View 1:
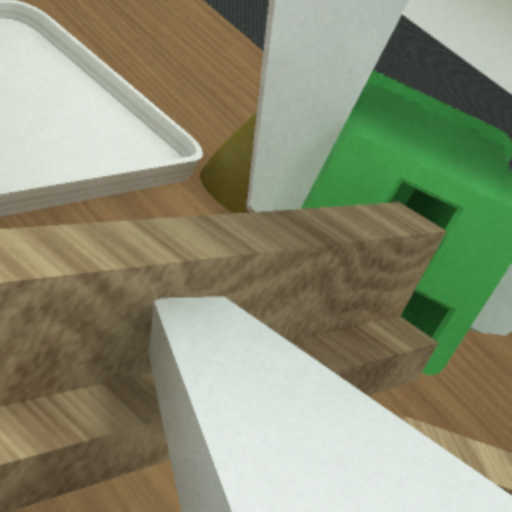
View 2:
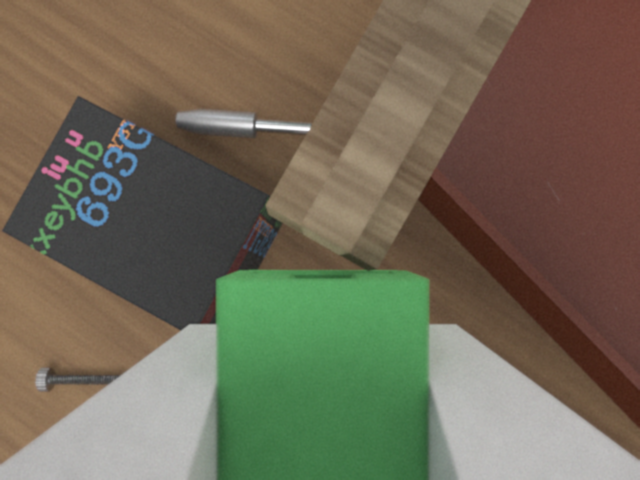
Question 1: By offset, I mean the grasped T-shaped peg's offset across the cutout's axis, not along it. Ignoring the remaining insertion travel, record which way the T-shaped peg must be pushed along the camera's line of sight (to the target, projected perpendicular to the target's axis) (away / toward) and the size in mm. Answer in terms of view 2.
Toward, 1 mm
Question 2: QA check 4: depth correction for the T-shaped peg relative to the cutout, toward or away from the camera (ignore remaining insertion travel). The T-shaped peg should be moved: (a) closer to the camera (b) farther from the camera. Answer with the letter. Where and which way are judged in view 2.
a
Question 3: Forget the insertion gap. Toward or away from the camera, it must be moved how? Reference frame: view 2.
Toward the camera
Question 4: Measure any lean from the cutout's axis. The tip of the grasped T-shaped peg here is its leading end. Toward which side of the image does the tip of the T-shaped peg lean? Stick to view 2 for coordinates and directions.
Left
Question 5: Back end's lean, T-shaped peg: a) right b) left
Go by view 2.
a
